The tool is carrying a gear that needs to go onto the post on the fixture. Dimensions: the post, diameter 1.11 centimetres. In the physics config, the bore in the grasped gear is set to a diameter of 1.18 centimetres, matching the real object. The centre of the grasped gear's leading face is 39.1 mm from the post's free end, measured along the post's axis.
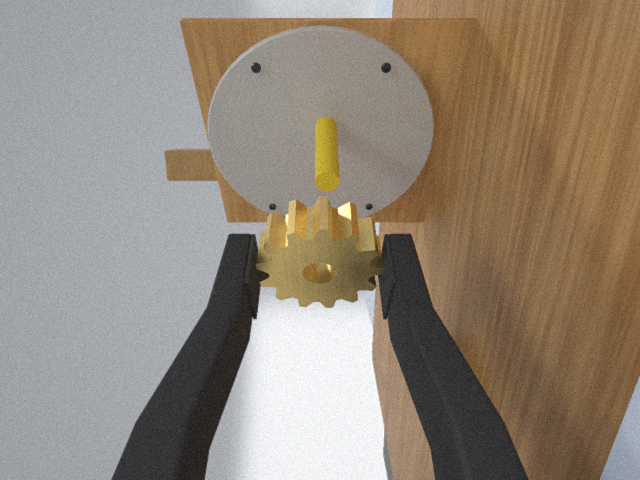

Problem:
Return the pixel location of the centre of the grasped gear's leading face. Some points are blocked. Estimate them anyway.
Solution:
(319, 240)
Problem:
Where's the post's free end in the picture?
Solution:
(327, 182)
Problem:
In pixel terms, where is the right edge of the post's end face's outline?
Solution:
(339, 181)
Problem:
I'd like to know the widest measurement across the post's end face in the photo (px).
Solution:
25 px
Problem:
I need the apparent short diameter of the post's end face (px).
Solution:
19 px
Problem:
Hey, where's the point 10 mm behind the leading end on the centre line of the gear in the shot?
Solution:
(319, 261)
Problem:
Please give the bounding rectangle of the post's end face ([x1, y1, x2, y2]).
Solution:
[315, 172, 339, 191]
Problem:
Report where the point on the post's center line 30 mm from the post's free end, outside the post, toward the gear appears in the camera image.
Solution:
(328, 230)
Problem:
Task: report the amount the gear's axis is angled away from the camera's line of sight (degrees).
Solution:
48°
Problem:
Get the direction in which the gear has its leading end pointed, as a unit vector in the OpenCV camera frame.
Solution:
[0.00, -0.74, 0.68]
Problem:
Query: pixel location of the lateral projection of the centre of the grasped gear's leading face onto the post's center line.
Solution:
(328, 247)
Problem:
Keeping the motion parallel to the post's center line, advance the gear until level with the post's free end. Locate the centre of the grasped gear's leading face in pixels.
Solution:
(319, 175)
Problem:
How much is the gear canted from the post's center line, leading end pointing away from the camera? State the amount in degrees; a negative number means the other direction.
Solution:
0
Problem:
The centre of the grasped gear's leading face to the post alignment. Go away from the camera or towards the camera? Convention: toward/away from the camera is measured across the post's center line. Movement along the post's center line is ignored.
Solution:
away
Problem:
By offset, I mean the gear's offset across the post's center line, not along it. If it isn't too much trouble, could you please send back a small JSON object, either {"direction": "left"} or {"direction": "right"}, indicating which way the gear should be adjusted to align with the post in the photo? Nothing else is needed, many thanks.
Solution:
{"direction": "right"}
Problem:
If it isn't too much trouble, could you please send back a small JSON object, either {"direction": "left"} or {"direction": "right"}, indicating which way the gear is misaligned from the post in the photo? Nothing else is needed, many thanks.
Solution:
{"direction": "left"}
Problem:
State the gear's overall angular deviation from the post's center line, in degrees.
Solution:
0°
